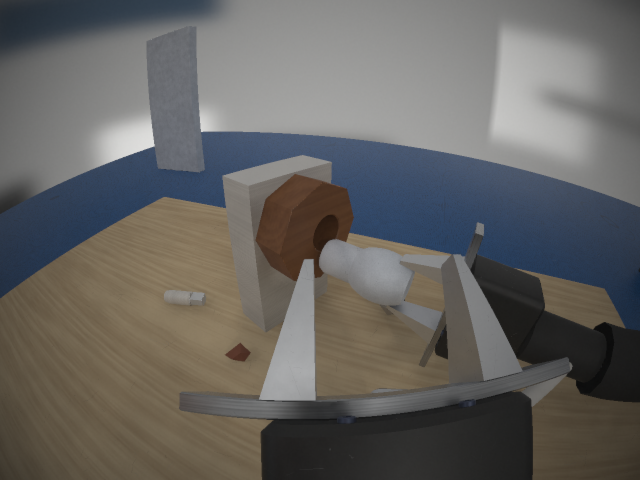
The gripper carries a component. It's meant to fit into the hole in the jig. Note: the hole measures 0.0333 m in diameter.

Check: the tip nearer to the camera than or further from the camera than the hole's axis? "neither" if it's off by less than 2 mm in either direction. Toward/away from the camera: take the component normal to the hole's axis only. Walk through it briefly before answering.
Tip at [327, 254], hole at [327, 233]
Gap along the axis ≈ 5.0 mm
Pushed straight in, it lands at [322, 252]
Its miss has a component of 4.2 px further from the camera
Scale that way ≈ 0.65 px/mm
Offset = 4.2 / 0.65 = 6.5 mm
Answer: further
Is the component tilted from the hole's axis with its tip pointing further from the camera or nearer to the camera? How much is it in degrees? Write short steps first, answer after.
Tip at [327, 254]
50 mm back along its center line: [379, 275]
If it were straight, that would be at [374, 278]
The difference has a component of 4.3 px further from the camera
At about 0.47 px/mm, that's 4.3 / 0.47 = 9.1 mm
Its rear end leans asin(9.1 / 50) = 10° that way, so its tip points nearer to the camera
Answer: 10° nearer
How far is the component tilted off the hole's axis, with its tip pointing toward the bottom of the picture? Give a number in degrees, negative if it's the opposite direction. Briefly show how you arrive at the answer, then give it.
Tip at [327, 254]
50 mm back along its center line: [379, 275]
If it were straight, that would be at [374, 278]
The difference has a component of 4.3 px toward the top of the picture
At about 1.24 px/mm, that's 4.3 / 1.24 = 3.5 mm
Its rear end leans asin(3.5 / 50) = 4° that way, so its tip points toward the bottom of the picture
Answer: 4
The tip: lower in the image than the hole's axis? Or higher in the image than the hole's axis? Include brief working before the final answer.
Tip at [327, 254], hole at [327, 233]
Gap along the axis ≈ 5.0 mm
Pushed straight in, it lands at [322, 252]
Its miss has a component of 18.9 px toward the bottom of the picture
Scale that way ≈ 1.14 px/mm
Offset = 18.9 / 1.14 = 16.6 mm
Answer: lower
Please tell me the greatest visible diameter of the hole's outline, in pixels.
38
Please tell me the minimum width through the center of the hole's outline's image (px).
22
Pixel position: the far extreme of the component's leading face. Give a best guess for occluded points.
[332, 256]
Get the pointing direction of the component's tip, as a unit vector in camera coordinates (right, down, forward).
[-0.85, -0.33, 0.42]
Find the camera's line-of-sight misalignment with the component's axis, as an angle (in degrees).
67
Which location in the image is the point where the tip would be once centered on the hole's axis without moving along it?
[331, 235]
